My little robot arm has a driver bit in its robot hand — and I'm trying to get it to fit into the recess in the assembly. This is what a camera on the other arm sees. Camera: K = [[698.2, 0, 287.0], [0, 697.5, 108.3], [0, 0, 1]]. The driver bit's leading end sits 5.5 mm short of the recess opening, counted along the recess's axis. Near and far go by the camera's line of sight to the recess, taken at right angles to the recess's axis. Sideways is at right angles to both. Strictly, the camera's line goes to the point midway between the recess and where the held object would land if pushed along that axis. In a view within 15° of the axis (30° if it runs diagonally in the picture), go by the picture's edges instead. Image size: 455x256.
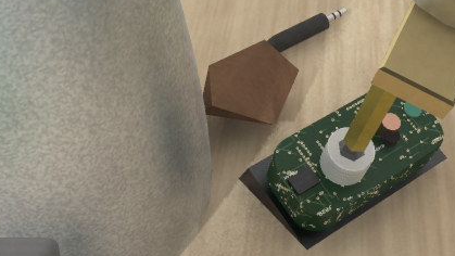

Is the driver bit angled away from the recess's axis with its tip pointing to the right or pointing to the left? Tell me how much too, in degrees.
0°

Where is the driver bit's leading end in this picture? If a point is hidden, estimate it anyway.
(355, 141)

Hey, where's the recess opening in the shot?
(351, 148)

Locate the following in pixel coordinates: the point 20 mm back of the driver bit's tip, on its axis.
(372, 111)

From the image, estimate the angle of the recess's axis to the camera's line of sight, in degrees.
31

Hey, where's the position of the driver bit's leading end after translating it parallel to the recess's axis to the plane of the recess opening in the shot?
(351, 148)
